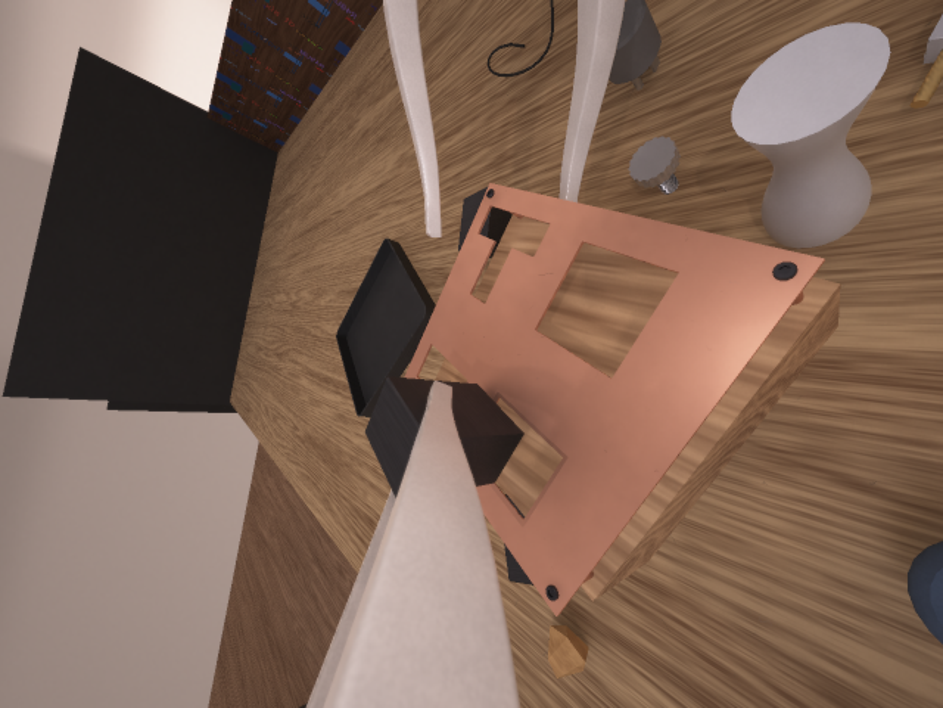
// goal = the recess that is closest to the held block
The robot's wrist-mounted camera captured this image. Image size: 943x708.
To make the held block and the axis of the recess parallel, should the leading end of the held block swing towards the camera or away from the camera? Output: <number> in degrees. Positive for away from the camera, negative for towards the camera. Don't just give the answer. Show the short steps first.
Leading end at (486, 430)
50 mm back along its center line: (391, 435)
If it were straight, that would be at (393, 431)
The difference has a component of 1.8 px away from the camera
At about 1.43 px/mm, that's 1.8 / 1.43 = 1.3 mm
Its tail end leans asin(1.3 / 50) = 1° that way, so its leading end points towards the camera
So: +1
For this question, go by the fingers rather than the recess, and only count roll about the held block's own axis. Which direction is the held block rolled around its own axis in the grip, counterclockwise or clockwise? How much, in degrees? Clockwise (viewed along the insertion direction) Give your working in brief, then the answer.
Across its leading end, its midline runs from (475, 452) to (499, 408)
Square in the fingers, that would run from (475, 453) to (499, 407)
So it's rolled about 2° clockwise
So: 2° clockwise
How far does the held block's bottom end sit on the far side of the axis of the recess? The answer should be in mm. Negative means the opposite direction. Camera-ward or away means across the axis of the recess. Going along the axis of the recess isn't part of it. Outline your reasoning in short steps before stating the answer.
Leading end at (486, 430), recess at (509, 454)
Gap along the axis ≈ 2.3 mm
Pushed straight in, it lands at (490, 430)
Its miss has a component of 17.6 px away from the camera
Scale that way ≈ 1.62 px/mm
Offset = 17.6 / 1.62 = 10.9 mm
So: +10.9
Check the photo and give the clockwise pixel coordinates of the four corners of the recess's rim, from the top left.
(498, 397), (561, 457), (522, 520), (468, 452)
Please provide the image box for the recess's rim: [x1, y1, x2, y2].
[468, 397, 561, 520]
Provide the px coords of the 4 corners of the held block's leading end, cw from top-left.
(478, 386), (523, 433), (495, 480), (456, 428)
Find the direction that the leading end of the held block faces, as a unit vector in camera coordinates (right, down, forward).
[0.74, 0.12, 0.66]
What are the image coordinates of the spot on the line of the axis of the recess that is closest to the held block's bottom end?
(506, 454)
